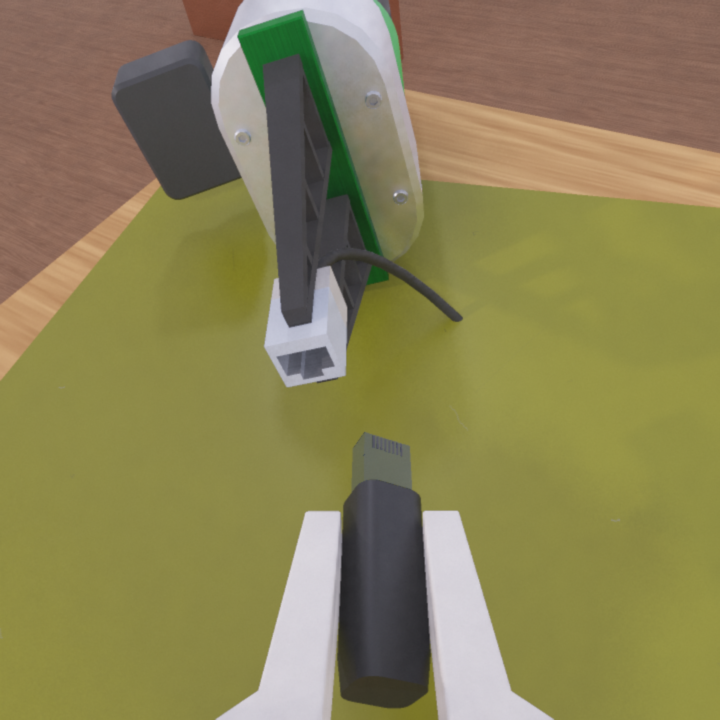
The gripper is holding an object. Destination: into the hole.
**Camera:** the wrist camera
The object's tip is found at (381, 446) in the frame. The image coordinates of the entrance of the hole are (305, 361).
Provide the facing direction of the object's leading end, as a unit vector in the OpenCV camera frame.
[0.01, -0.68, 0.73]
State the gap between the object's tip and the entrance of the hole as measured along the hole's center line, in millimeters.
11.4 mm
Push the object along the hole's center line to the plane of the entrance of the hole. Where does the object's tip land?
(380, 408)
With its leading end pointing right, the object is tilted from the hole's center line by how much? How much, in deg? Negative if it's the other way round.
1
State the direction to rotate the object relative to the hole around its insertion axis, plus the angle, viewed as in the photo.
counterclockwise, 41°
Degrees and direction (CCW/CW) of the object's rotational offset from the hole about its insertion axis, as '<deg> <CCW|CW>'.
41 CW
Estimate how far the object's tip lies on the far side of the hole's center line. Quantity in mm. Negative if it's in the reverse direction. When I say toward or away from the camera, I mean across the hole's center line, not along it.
16.1
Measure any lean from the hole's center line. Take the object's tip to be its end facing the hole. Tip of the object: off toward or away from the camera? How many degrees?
Away, 3°
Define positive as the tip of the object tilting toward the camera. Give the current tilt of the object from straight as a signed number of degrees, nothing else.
-3
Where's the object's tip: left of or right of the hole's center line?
right
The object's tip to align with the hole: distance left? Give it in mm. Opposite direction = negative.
17.8
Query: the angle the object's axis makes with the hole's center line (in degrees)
3°
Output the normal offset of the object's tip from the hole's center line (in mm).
23.9 mm
